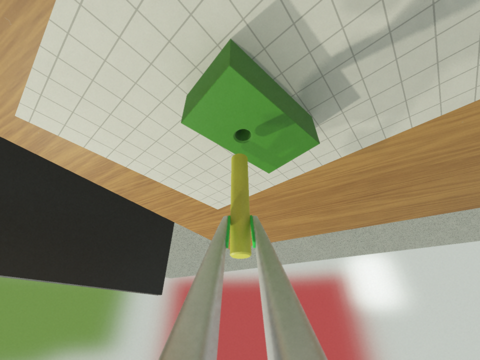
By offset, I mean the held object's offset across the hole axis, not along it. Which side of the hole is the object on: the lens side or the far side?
the far side
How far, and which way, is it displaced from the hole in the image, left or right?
3.6 mm left
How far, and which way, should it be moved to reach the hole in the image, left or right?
3.6 mm right
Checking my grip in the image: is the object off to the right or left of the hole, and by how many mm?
Left, 3.6 mm
